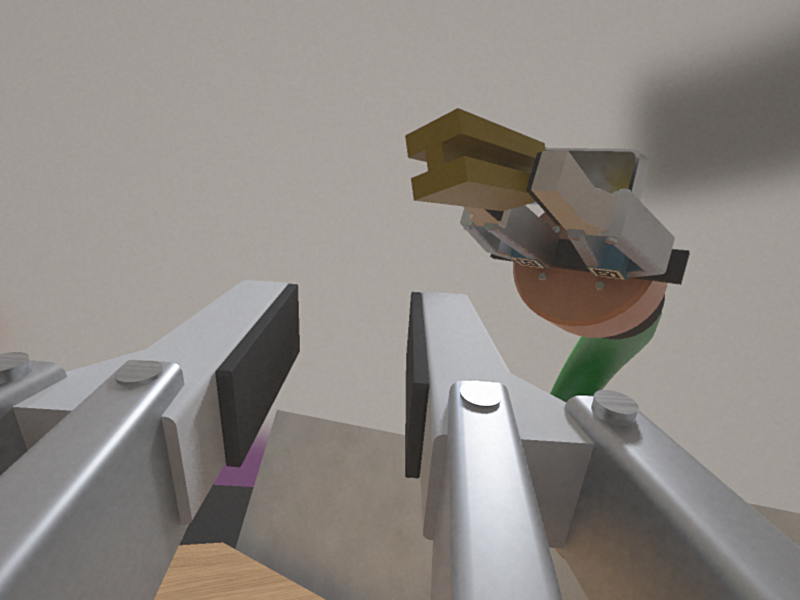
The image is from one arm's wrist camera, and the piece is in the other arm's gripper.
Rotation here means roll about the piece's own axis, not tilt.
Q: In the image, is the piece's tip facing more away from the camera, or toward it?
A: Toward

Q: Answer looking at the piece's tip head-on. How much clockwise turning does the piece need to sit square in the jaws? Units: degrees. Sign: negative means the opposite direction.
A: +16

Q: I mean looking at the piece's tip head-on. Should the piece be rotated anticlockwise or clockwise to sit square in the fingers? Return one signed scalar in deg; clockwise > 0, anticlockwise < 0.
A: +16

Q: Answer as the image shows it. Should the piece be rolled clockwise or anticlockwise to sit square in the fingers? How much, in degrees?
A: Clockwise, 16°

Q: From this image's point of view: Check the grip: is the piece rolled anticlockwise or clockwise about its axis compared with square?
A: Anticlockwise
